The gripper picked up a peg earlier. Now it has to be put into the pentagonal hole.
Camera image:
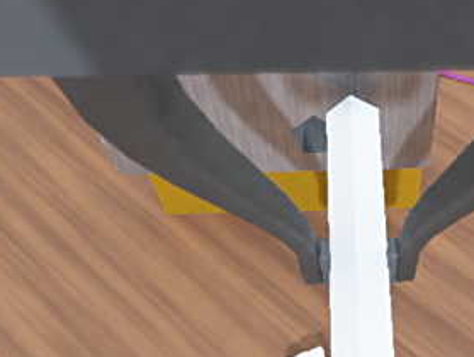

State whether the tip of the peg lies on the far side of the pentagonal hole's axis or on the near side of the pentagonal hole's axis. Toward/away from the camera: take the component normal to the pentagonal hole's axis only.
Near side

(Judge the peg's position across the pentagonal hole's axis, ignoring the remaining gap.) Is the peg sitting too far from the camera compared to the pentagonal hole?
No

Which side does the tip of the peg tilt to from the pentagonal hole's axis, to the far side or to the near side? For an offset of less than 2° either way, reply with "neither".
Near side

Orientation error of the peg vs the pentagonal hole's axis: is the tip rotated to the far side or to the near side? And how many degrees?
Near side, 3°

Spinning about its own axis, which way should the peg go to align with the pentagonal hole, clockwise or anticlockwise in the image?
It should go clockwise.

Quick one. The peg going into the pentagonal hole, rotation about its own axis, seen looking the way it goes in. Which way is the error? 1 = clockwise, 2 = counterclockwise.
2
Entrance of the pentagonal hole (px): [315, 136]
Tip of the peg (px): [353, 117]
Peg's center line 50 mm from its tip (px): [359, 276]
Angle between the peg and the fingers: 77°
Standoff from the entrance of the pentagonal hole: 7.0 mm
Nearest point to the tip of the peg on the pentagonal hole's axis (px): [315, 154]
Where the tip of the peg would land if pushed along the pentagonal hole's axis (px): [352, 99]
